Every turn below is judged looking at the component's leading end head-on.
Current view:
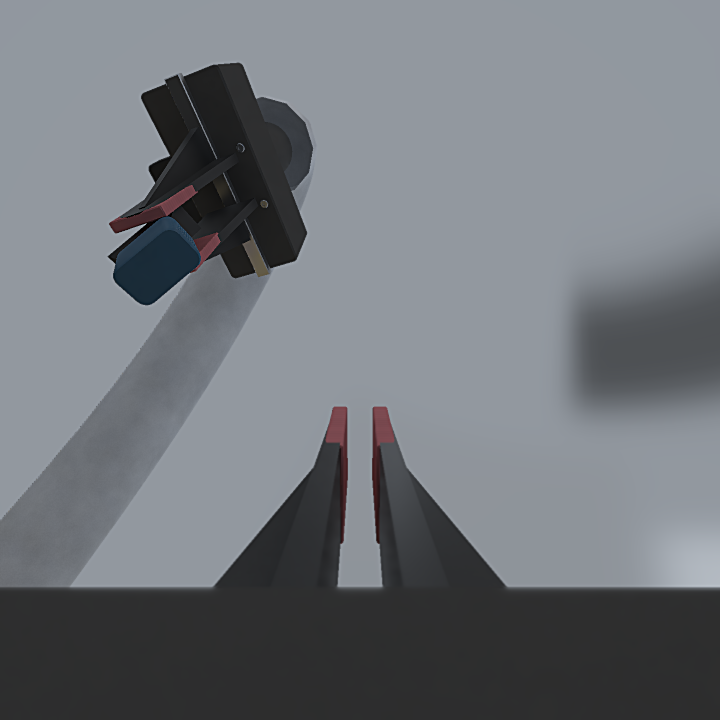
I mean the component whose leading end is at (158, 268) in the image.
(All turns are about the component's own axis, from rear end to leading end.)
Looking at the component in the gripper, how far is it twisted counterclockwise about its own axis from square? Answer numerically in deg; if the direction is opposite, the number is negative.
+16
